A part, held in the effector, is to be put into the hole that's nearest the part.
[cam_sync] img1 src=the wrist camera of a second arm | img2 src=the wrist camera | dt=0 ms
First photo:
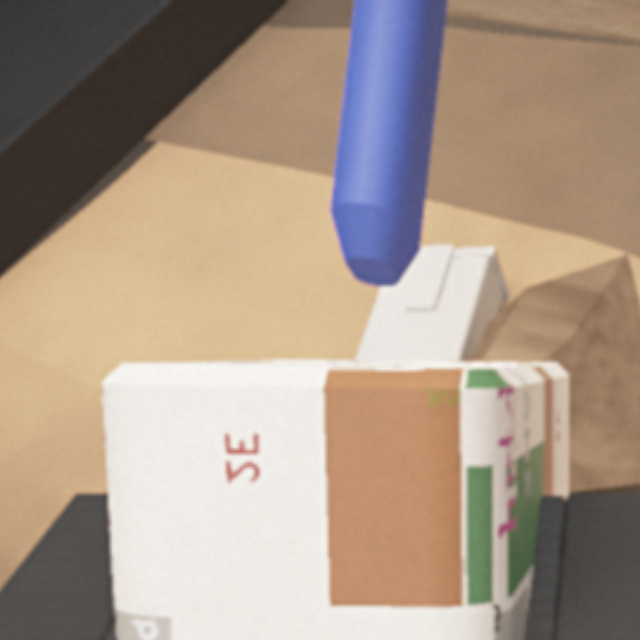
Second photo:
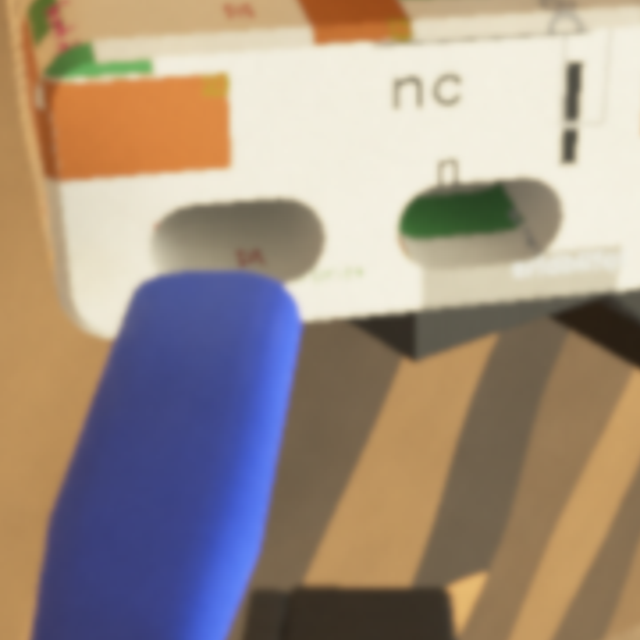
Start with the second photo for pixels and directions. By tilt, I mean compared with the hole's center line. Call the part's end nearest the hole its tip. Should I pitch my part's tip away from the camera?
No.
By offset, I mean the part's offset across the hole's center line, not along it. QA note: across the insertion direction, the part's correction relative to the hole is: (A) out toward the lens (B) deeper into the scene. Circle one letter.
B
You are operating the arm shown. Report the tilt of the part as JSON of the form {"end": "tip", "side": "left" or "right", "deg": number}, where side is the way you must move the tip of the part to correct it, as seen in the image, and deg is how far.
{"end": "tip", "side": "left", "deg": 14}
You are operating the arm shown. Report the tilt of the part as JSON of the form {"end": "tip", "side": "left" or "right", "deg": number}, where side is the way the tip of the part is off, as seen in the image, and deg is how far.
{"end": "tip", "side": "right", "deg": 14}
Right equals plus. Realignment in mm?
2.8 mm
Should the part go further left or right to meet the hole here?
right
